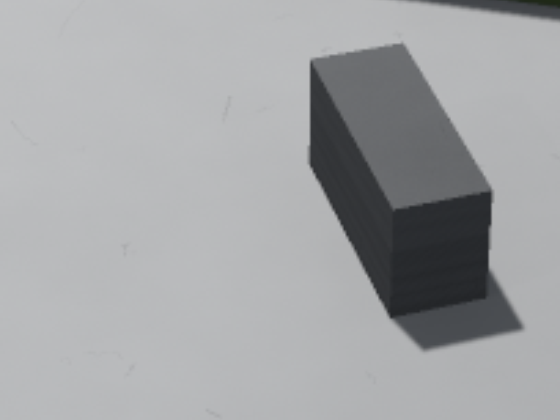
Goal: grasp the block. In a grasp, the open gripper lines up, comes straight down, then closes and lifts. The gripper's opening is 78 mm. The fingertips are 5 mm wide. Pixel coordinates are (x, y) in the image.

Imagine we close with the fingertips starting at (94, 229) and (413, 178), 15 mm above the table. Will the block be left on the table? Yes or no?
Yes
